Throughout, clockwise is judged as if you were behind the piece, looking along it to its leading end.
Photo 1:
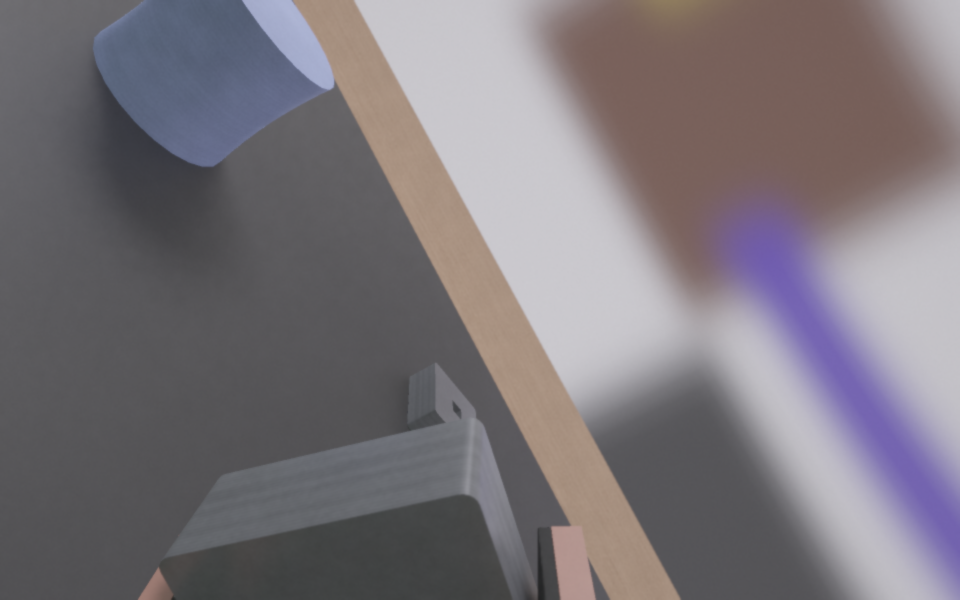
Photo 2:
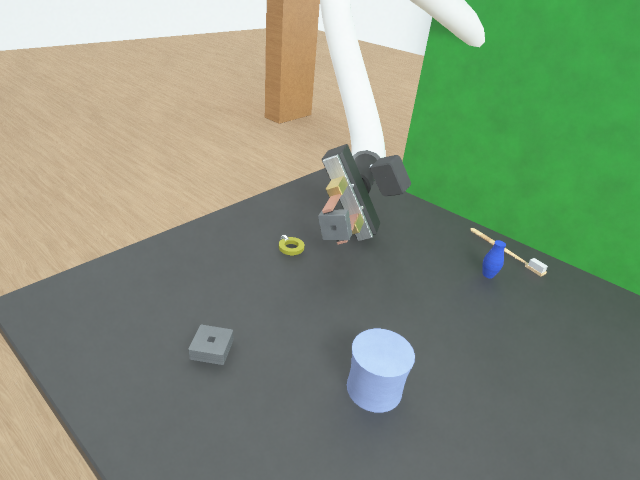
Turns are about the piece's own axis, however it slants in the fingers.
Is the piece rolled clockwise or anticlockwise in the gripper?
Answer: anticlockwise

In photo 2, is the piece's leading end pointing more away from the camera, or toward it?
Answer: toward

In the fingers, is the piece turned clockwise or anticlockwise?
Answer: anticlockwise
